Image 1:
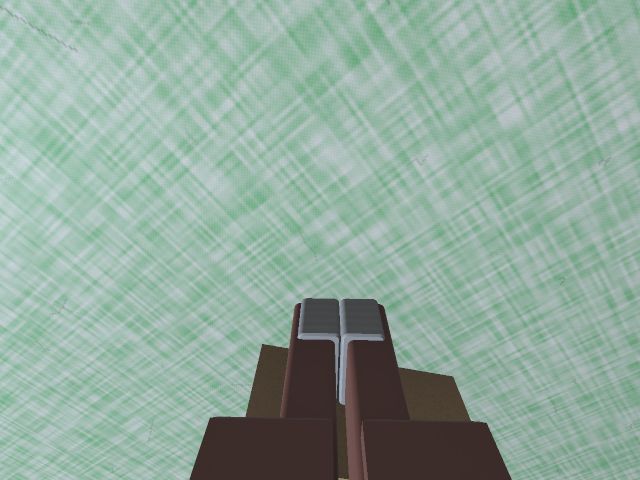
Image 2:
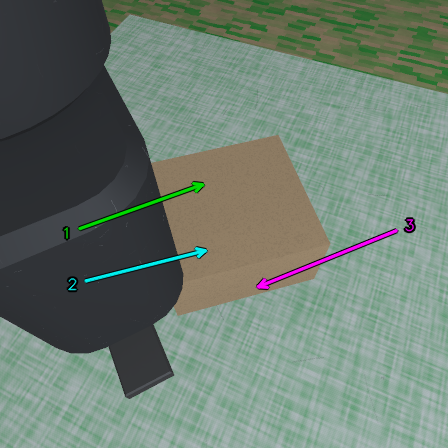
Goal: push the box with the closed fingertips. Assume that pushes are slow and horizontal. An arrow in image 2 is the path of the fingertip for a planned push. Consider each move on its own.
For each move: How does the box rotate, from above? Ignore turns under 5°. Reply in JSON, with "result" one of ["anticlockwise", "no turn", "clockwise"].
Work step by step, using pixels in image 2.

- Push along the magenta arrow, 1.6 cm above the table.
Center of mass: (229, 223)
Path: (396, 230) to (258, 286)
Looking along the push, its line passes 3.6 cm left of the center of mass.
Pushing on the left turns it clockwise.
Answer: {"result": "clockwise"}

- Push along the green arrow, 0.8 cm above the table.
Center of mass: (229, 223)
Path: (79, 228) to (202, 184)
Looking along the push, its line passes 3.8 cm left of the center of mass.
Pushing on the left turns it clockwise.
Answer: {"result": "clockwise"}
